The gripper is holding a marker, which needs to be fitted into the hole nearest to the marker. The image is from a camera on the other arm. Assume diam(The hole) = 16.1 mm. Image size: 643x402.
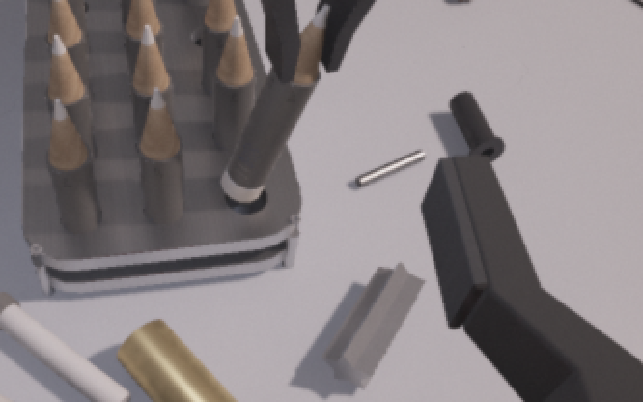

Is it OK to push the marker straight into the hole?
Not yet. Tilt the marker's rear end 14 degrees to the left, pivoting on its bottom. Move the marker 2.5 mm to the right and 2.5 mm toward the viewer. Then guide it straight in.
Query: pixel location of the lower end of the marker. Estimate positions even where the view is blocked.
[240, 186]
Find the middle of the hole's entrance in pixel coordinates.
[246, 197]
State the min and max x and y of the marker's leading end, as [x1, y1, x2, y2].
[223, 171, 257, 201]
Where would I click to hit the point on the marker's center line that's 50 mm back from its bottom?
[283, 98]
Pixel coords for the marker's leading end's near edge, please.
[239, 200]
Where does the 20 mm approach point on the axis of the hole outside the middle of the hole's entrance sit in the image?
[249, 163]
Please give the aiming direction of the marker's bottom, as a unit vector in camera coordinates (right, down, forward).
[-0.22, 0.61, 0.76]
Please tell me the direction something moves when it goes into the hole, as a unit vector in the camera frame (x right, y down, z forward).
[0.03, 0.65, 0.76]
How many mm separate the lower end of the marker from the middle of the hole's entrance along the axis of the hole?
3.2 mm
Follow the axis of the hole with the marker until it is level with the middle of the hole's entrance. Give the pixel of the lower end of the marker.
[240, 191]
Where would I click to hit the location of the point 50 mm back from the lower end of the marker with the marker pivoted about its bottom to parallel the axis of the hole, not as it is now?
[246, 91]
